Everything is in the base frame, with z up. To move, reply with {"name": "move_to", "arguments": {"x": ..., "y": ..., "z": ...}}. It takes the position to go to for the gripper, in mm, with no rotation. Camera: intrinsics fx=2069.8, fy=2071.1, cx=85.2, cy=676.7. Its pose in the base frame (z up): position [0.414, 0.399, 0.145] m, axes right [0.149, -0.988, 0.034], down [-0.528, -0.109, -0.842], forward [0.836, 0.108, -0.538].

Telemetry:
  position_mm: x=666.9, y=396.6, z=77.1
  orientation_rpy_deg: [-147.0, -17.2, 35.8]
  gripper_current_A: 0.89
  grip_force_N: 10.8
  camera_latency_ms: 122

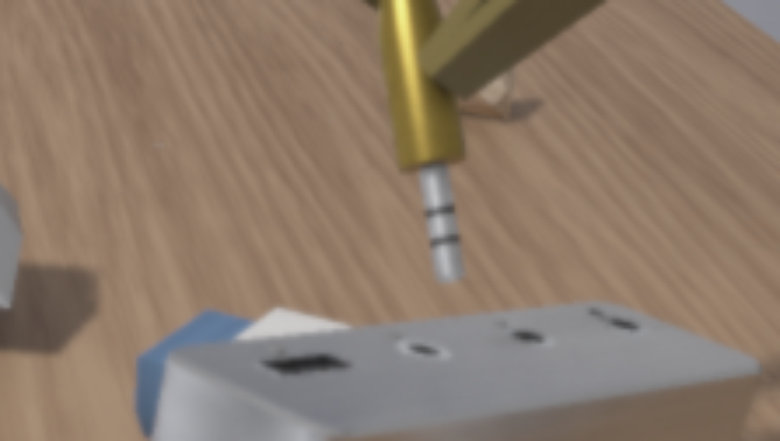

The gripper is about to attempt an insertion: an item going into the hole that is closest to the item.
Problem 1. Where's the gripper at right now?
x=666.9, y=396.6, z=77.1
